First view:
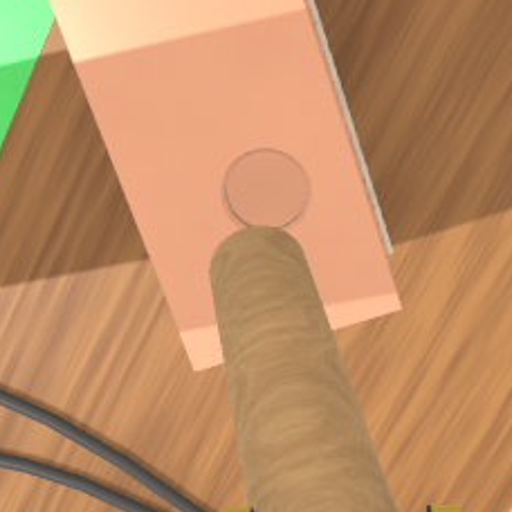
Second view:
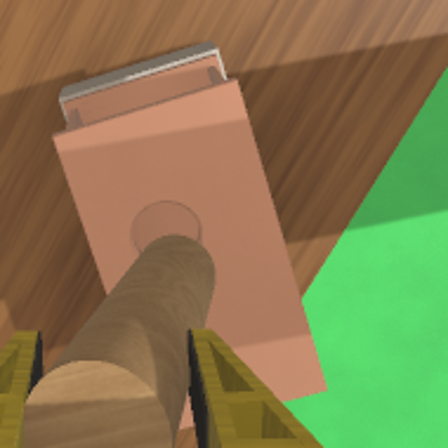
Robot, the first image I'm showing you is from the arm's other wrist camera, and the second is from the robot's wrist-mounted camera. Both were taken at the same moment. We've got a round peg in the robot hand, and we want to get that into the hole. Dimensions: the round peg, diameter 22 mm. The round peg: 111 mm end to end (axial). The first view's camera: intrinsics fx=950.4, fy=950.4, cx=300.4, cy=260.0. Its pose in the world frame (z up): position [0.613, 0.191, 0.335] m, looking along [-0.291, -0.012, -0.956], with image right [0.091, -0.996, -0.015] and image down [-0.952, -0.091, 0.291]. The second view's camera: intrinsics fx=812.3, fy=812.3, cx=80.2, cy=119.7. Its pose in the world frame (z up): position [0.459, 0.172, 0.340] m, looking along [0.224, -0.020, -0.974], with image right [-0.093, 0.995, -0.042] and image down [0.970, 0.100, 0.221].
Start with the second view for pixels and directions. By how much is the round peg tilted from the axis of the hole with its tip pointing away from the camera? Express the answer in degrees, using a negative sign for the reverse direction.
13

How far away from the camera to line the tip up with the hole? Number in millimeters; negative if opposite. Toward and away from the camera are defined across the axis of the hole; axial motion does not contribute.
6.7

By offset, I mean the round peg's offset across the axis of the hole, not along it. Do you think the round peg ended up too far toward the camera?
Yes

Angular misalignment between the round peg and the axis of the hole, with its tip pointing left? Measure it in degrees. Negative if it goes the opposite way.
-8

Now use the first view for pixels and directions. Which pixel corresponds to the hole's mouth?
(266, 193)

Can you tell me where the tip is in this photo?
(258, 269)

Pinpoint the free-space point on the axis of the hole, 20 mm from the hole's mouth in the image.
(262, 211)

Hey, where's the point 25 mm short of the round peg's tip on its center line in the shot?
(273, 328)

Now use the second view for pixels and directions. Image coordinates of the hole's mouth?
(166, 235)

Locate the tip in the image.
(175, 274)

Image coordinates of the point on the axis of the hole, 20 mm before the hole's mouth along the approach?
(170, 258)

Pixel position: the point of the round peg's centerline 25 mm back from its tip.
(165, 295)

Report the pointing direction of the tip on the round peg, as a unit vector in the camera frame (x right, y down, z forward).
[0.22, -0.02, 0.98]

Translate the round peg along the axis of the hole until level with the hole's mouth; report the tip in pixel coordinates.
(165, 216)

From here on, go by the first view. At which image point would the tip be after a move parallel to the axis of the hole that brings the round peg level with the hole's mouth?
(268, 217)

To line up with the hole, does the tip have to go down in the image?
no

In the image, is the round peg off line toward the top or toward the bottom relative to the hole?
Toward the bottom
